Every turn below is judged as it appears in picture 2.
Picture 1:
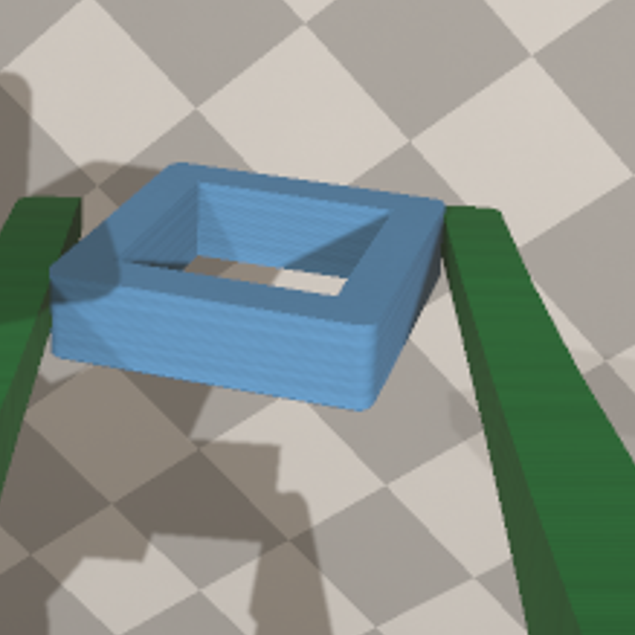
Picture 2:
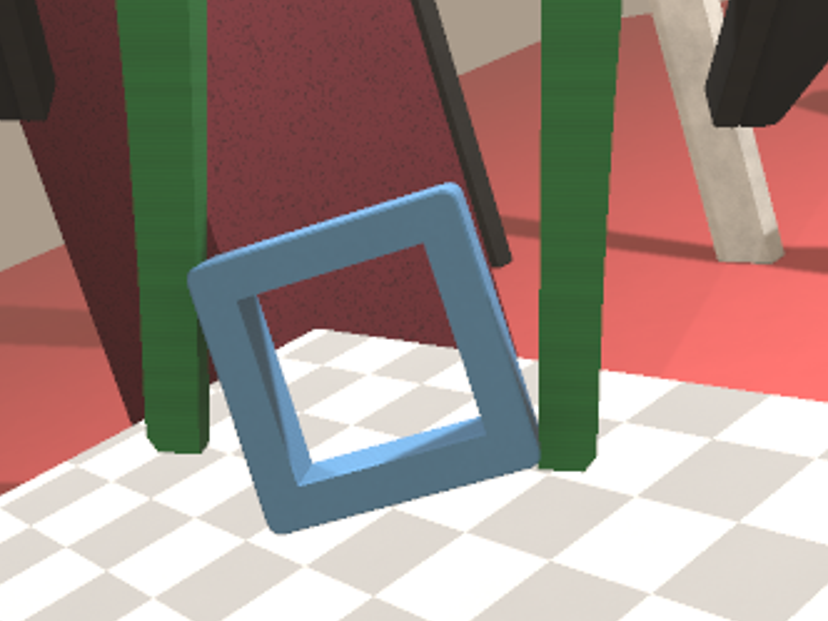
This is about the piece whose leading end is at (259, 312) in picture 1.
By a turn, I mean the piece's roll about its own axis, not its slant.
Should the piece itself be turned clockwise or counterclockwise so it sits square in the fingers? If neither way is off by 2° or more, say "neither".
clockwise

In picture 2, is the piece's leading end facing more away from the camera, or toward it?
toward

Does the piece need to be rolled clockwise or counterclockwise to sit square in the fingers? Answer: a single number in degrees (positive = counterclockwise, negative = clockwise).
-18
